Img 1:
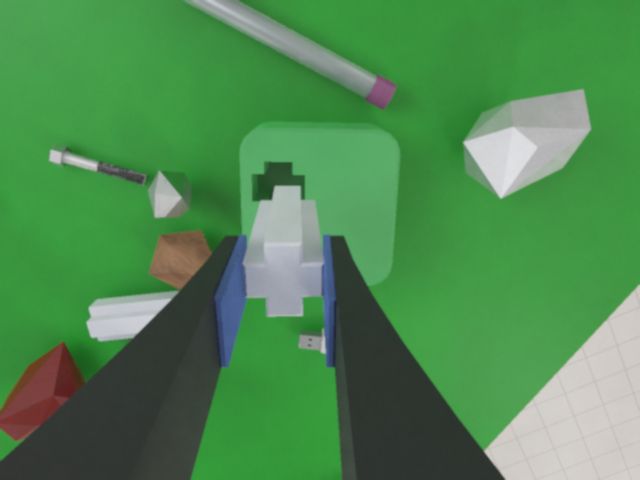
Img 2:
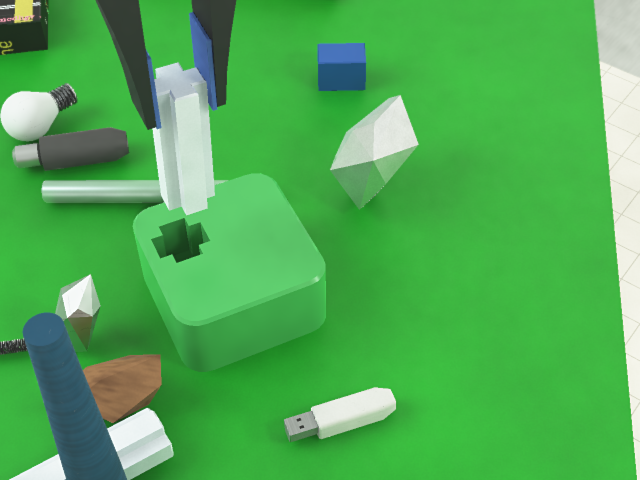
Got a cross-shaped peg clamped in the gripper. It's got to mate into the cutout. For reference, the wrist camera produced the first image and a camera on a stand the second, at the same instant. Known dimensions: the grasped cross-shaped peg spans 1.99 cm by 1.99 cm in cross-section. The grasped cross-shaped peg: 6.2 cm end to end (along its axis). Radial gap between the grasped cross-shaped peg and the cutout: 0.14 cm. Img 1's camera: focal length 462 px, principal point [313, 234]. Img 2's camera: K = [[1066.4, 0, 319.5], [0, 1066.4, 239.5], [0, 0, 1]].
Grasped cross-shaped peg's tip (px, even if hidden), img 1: [288, 211]
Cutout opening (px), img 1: [278, 188]
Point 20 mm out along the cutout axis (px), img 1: [274, 199]
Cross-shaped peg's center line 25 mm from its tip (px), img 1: [286, 233]
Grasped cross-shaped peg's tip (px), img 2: [188, 196]
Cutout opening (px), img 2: [180, 240]
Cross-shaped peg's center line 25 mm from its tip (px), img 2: [183, 153]
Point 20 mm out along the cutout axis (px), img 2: [175, 208]
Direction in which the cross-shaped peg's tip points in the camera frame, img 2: [-0.02, 0.65, 0.76]
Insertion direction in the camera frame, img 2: [0.01, 0.65, 0.76]
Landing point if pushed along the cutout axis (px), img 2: [194, 240]
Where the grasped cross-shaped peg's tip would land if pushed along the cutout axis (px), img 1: [291, 194]
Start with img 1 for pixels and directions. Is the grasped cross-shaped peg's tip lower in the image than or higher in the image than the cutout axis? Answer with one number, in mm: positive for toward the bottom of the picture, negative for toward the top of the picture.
2.8
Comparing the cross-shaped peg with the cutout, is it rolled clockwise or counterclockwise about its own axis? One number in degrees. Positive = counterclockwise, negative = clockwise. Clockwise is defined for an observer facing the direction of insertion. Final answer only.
1
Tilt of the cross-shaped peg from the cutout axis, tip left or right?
Left
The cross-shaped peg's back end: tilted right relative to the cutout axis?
Yes
